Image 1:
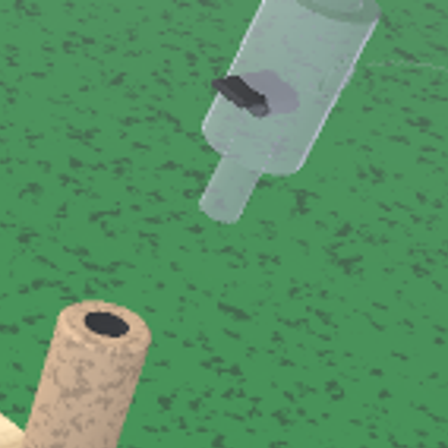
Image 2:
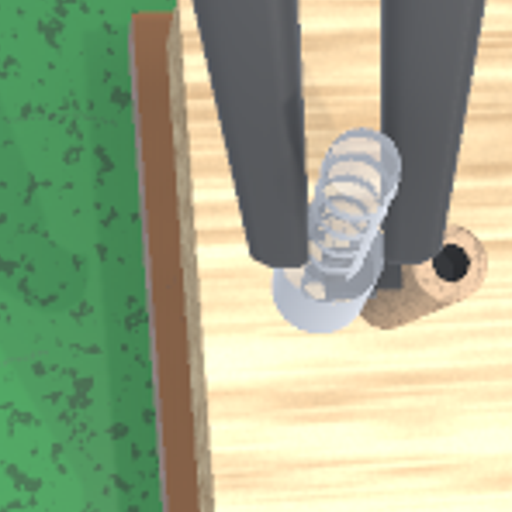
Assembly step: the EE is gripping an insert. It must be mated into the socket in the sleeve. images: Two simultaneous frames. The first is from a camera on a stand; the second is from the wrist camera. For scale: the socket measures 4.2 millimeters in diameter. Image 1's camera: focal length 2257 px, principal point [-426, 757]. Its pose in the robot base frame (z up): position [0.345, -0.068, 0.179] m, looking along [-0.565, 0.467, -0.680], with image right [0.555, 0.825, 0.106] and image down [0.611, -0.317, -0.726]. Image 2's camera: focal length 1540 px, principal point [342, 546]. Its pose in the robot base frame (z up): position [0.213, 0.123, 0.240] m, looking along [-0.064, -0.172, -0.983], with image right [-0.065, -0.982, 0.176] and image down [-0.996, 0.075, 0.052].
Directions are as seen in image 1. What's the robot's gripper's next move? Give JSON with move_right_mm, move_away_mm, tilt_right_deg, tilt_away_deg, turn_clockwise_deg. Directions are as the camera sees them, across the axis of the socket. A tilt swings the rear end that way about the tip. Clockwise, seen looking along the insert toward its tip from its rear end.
{"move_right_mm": -6.5, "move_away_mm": -15.7, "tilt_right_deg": -7, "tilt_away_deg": 0, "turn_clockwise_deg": 0}
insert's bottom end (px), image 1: [218, 211]
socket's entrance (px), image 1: [106, 324]
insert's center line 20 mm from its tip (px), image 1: [316, 17]
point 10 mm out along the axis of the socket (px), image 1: [136, 226]
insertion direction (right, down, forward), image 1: [-0.11, 0.73, 0.68]
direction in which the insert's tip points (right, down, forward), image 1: [-0.23, 0.68, 0.70]
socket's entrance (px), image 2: [451, 263]
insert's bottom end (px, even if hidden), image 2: [313, 301]
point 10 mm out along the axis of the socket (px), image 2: [475, 250]
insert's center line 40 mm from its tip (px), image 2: [351, 197]
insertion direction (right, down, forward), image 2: [-0.18, -0.05, 0.98]
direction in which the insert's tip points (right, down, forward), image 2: [-0.09, 0.05, 0.99]
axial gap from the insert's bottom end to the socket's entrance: 5.5 mm
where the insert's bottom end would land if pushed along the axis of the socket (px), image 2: [305, 307]
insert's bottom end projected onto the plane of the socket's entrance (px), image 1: [201, 263]
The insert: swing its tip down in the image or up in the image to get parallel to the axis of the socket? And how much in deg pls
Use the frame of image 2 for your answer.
up, 5.8°
